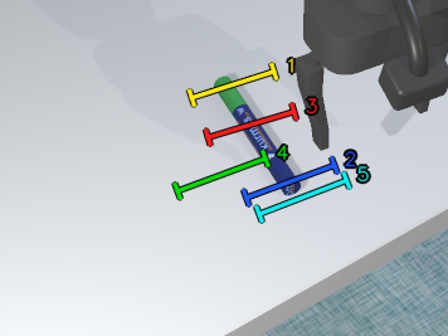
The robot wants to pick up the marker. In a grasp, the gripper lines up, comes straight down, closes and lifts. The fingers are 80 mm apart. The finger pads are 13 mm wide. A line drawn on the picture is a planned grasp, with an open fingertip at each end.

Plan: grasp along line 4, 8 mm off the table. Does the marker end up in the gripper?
No.
